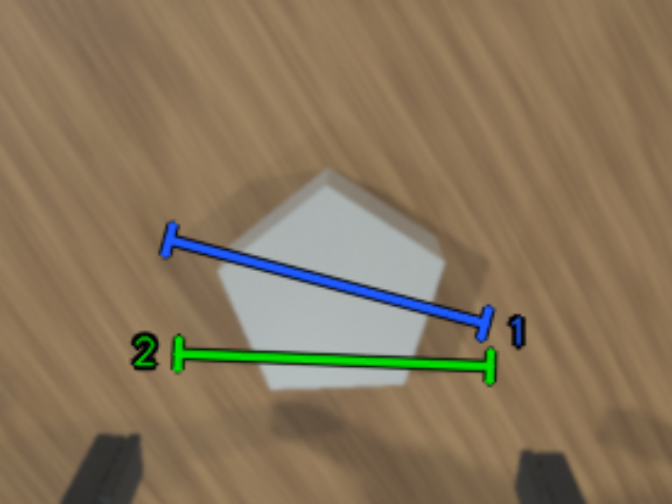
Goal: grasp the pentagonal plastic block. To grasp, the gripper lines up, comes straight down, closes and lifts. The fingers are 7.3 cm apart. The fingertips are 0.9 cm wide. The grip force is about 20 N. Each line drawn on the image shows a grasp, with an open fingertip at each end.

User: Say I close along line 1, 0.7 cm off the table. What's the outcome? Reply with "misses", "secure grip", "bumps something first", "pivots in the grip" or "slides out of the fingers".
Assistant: secure grip
